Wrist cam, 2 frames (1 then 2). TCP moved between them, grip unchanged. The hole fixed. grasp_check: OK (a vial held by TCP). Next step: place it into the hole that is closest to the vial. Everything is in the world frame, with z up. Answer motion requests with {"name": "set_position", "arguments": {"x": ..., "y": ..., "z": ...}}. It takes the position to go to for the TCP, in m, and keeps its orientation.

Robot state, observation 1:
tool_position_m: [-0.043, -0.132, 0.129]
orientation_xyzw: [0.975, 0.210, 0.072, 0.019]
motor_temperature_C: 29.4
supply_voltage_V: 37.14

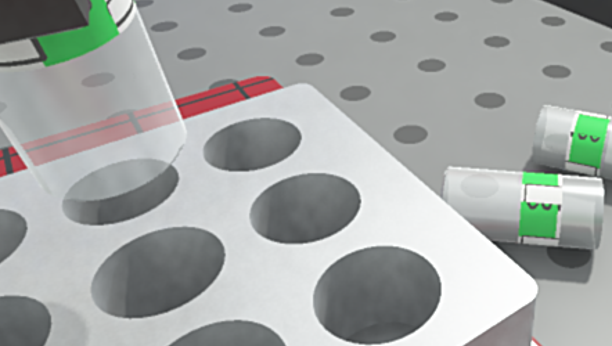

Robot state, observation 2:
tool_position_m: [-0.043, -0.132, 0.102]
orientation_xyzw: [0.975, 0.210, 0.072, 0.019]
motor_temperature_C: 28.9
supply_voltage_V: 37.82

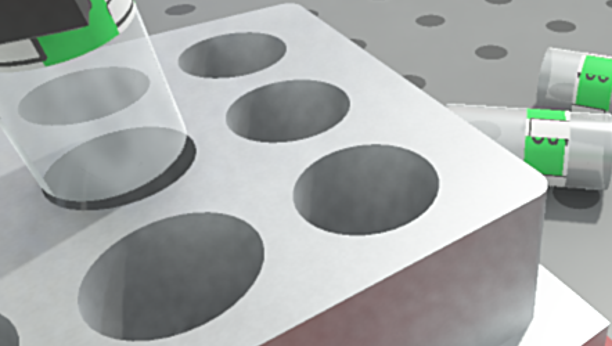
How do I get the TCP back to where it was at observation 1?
{"name": "set_position", "arguments": {"x": -0.043, "y": -0.132, "z": 0.129}}
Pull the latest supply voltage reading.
37.82 V
